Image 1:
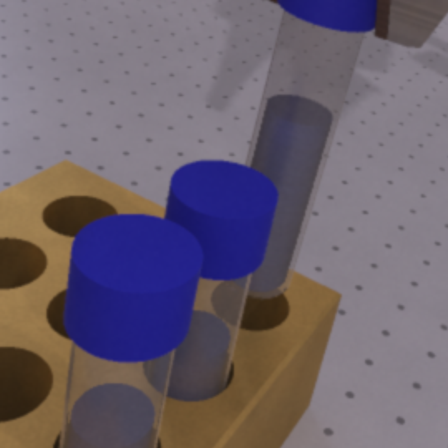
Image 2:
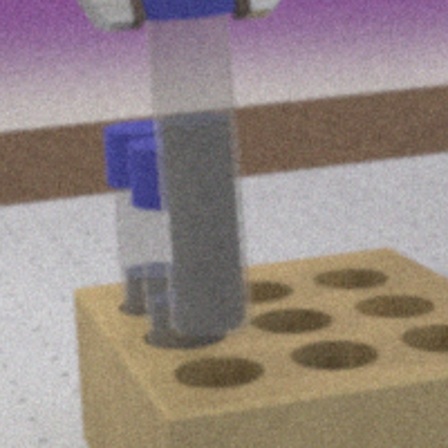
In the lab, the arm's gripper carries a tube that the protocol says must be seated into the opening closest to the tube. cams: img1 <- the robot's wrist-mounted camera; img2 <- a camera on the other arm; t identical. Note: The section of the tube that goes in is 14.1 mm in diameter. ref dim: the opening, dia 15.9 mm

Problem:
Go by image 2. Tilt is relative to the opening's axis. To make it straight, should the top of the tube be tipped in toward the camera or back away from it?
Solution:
It should be tipped 2 degrees back away from the camera.
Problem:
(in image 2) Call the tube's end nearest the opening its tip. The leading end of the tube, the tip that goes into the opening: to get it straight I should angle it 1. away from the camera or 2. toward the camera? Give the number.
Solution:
2
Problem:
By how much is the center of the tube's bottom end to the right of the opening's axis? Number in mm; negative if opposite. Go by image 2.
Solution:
-0.6
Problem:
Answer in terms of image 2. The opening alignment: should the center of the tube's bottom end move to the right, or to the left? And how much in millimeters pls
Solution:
0.6 mm right
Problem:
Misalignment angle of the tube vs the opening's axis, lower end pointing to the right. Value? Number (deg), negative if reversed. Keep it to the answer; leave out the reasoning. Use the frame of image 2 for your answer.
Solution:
1
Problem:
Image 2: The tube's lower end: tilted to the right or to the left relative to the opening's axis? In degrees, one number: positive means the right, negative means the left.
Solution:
1
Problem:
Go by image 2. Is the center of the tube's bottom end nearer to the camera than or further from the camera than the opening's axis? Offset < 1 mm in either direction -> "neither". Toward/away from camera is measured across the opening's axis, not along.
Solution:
further
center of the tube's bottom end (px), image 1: (254, 277)
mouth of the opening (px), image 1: (250, 302)
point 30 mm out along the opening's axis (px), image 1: (280, 175)
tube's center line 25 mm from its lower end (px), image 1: (284, 167)
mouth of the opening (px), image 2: (218, 372)
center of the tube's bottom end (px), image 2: (212, 327)
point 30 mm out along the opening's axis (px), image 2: (206, 200)
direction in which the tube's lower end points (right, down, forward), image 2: [0.09, 1.00, 0.04]
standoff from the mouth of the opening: 7.5 mm
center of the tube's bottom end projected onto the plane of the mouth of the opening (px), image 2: (215, 369)
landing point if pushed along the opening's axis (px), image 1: (247, 307)
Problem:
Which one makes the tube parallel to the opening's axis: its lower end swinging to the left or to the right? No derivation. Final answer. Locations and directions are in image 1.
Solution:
right
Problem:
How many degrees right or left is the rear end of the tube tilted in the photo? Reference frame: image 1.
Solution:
2° right.
